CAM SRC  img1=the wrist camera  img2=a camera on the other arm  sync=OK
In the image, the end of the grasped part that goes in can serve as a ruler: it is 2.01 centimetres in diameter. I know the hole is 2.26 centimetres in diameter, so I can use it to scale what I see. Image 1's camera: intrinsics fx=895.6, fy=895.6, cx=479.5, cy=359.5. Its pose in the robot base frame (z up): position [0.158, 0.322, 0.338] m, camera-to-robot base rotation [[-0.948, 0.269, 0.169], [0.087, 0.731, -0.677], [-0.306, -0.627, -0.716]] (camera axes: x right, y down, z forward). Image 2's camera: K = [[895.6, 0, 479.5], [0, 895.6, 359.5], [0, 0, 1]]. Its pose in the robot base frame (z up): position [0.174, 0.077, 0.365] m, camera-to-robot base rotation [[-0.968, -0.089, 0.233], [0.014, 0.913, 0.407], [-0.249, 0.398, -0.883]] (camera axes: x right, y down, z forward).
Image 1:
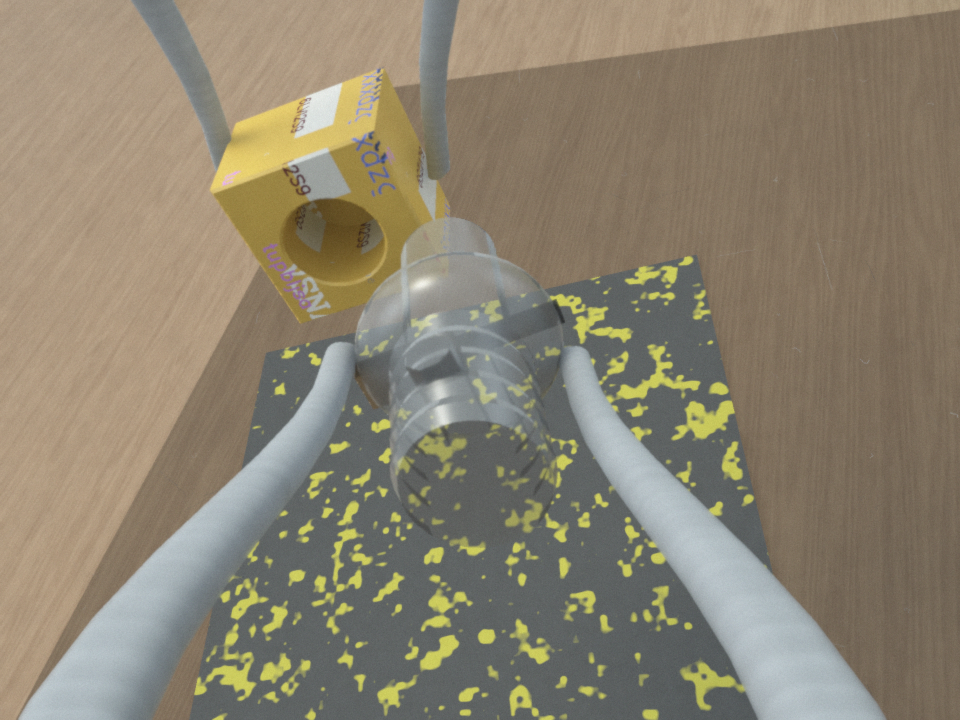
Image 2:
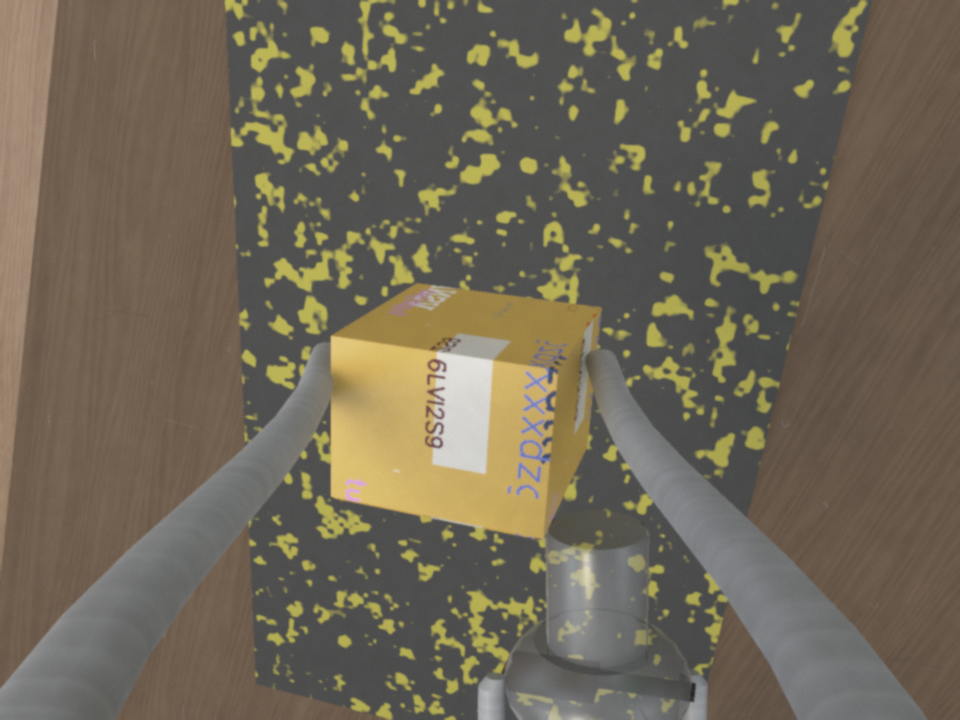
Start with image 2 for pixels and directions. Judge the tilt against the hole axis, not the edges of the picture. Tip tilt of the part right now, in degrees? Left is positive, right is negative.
+5°
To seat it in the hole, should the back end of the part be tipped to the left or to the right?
left
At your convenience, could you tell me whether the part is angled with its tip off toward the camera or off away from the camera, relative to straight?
Away
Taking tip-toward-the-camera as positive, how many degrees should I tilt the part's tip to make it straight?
6 degrees
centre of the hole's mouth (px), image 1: (333, 243)
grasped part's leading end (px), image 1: (448, 258)
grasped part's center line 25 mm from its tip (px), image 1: (456, 324)
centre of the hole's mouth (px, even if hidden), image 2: (467, 468)
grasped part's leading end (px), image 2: (597, 528)
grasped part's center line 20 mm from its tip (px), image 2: (596, 621)
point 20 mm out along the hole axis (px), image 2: (462, 559)
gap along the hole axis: 10.7 mm
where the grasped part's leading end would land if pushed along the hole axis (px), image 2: (602, 479)
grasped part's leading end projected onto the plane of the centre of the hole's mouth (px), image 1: (449, 229)
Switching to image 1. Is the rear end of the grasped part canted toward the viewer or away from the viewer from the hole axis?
toward
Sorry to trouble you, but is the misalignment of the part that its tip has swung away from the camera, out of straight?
Yes
